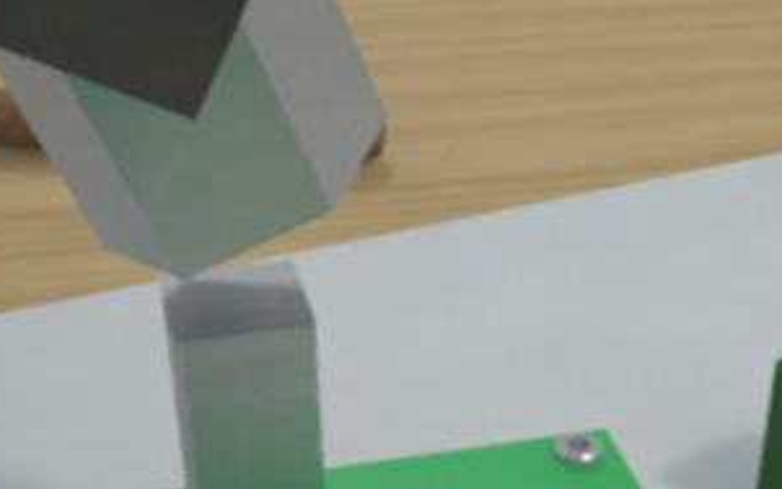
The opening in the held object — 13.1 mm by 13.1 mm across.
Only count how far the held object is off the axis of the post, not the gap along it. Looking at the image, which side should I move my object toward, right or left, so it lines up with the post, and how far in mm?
Left, 1.8 mm

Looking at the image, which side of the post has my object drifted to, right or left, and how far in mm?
Right, 1.8 mm

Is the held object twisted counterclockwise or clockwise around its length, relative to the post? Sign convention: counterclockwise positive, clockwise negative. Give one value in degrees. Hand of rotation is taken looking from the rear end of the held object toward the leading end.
-4

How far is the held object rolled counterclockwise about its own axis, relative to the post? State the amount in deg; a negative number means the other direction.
-4

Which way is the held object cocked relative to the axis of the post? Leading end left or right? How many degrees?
22° right
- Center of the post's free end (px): (235, 299)
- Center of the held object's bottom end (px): (246, 186)
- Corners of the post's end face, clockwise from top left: (158, 275), (292, 259), (317, 325), (174, 343)
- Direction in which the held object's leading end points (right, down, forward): [0.37, 0.68, 0.63]
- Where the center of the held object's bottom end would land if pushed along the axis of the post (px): (255, 297)
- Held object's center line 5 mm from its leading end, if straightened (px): (241, 131)
